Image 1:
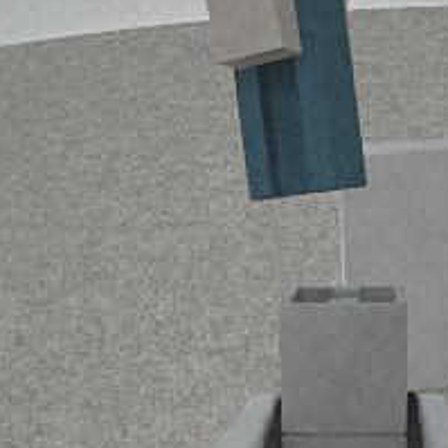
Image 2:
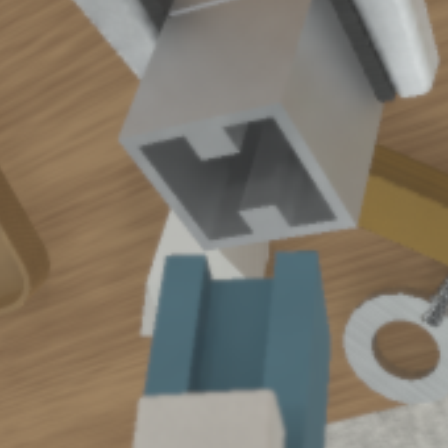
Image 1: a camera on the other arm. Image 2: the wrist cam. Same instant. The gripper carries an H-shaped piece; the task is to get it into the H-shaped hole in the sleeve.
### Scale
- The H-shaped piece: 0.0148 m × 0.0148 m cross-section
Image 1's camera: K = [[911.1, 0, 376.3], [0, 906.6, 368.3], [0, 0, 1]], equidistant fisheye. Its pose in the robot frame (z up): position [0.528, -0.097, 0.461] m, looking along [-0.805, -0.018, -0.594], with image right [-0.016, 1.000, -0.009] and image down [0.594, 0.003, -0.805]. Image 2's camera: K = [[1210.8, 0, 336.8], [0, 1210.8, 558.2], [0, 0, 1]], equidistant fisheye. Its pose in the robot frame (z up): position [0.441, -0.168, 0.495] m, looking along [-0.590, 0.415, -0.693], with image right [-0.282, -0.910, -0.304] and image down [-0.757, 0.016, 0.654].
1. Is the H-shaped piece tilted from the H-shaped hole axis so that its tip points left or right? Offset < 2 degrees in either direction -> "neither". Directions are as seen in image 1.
Right

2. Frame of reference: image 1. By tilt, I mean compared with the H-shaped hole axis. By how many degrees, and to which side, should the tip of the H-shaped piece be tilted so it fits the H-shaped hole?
7° to the left

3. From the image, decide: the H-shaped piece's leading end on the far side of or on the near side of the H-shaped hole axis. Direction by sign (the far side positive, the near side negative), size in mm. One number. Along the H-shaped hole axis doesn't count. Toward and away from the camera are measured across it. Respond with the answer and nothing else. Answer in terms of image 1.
0

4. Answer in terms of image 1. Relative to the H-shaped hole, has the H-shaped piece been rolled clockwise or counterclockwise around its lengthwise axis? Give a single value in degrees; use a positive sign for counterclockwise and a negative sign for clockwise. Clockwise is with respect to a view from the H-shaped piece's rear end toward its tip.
-19

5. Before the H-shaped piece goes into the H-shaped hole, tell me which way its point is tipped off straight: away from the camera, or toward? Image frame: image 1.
Toward

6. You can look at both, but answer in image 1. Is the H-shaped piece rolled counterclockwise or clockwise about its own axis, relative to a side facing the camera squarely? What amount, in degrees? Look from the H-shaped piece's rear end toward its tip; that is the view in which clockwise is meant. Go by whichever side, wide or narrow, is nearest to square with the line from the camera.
Clockwise, 23 degrees
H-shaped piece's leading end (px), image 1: [310, 193]
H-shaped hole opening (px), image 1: [345, 294]
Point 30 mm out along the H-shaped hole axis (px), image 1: [344, 113]
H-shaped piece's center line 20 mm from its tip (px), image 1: [295, 74]
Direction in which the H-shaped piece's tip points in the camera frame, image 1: [0.12, 0.97, 0.20]
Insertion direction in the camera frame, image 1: [0.00, 0.97, 0.23]
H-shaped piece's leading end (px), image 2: [251, 296]
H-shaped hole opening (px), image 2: [238, 182]
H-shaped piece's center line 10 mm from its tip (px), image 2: [243, 378]
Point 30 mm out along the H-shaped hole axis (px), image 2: [173, 410]
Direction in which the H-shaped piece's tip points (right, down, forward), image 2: [0.05, -0.90, 0.43]
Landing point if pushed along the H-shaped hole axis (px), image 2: [284, 175]
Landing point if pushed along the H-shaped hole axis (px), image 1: [311, 294]
